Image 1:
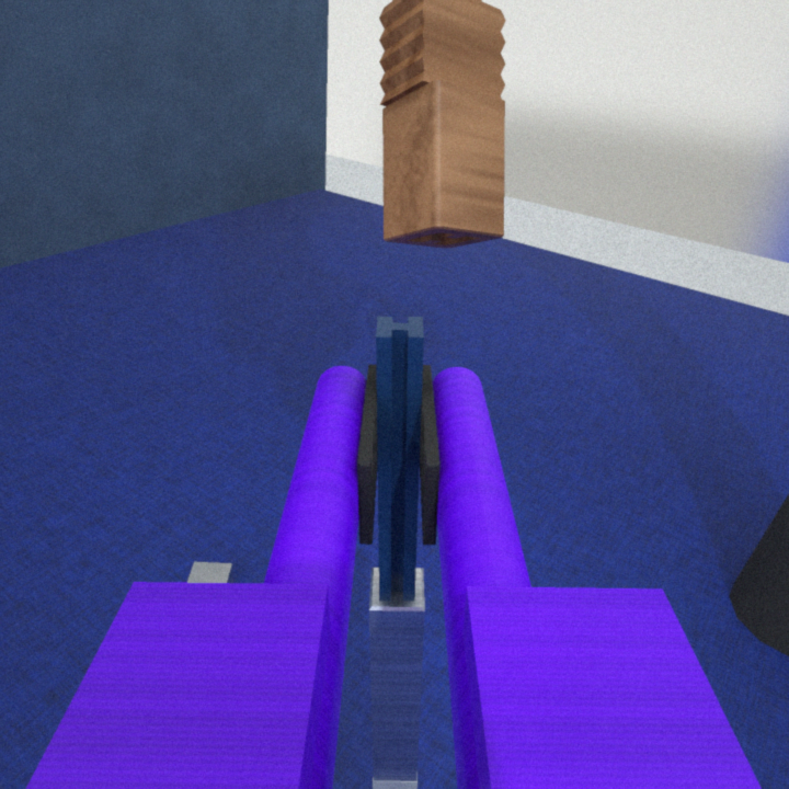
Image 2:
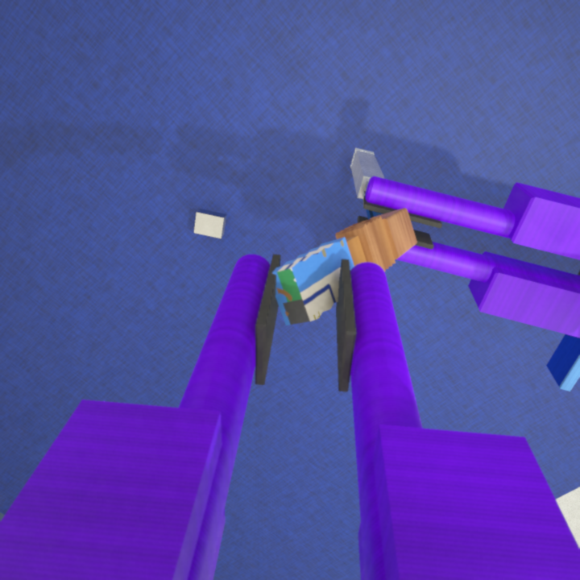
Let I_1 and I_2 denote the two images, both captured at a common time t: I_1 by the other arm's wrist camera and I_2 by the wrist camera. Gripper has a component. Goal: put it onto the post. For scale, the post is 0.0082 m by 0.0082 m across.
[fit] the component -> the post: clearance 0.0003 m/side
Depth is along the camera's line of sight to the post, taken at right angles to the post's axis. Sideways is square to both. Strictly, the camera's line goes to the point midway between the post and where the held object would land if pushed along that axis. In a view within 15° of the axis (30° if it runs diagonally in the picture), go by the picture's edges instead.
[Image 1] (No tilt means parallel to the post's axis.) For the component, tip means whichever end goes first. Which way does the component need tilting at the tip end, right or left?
Left
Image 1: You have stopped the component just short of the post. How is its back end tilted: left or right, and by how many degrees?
Left, 2°
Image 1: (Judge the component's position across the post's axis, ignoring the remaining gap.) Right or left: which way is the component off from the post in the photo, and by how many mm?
Right, 7 mm
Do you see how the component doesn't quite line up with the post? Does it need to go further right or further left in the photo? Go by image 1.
It needs to go further left.
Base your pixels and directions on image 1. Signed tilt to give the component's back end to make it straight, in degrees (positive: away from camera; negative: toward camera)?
-28°
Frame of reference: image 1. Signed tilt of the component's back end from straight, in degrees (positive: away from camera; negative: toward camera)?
+28°
